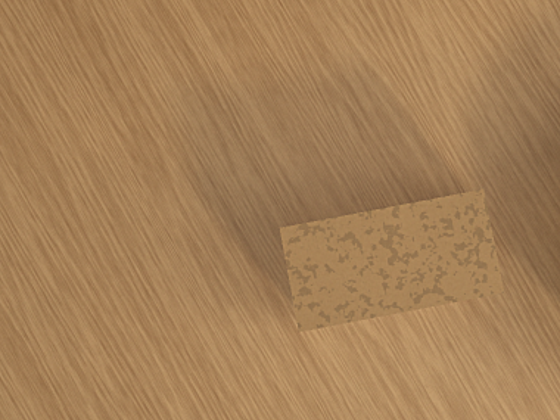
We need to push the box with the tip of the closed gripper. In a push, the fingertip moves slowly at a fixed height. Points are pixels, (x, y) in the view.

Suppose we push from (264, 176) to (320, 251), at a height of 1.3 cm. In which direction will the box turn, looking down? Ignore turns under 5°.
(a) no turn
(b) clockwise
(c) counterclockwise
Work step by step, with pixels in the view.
In the view, it goes mostly down.
The center of mass is at (389, 257).
The push's line passes left of the center of mass.
Pushing down, left of the center of mass, turns it counterclockwise.
Answer: c
